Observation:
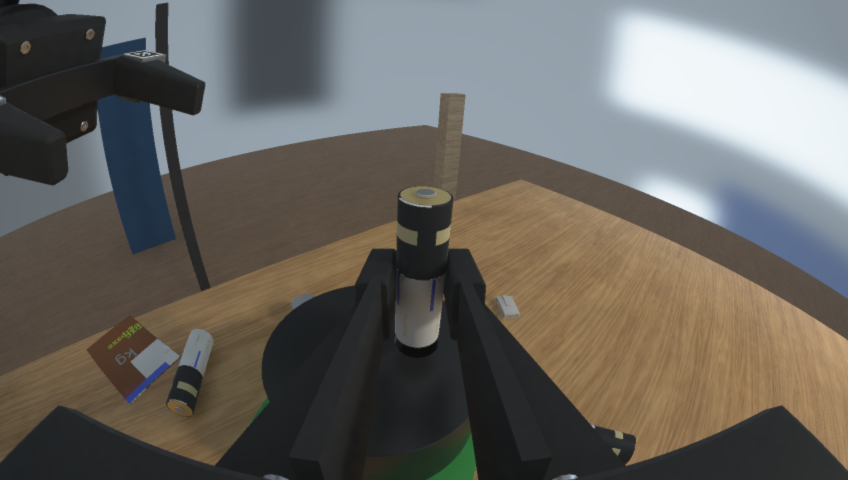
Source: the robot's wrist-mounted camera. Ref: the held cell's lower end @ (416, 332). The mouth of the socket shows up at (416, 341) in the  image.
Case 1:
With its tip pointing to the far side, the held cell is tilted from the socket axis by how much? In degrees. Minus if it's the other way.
0

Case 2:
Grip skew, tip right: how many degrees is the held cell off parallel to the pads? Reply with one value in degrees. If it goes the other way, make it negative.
-3

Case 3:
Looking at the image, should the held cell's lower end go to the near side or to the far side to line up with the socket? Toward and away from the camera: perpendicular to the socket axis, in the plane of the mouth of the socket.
Far side
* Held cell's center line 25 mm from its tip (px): (419, 291)
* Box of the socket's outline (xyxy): [395, 327, 437, 356]
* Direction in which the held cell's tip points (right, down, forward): [-0.05, 0.87, 0.50]
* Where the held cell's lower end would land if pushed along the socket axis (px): (415, 348)
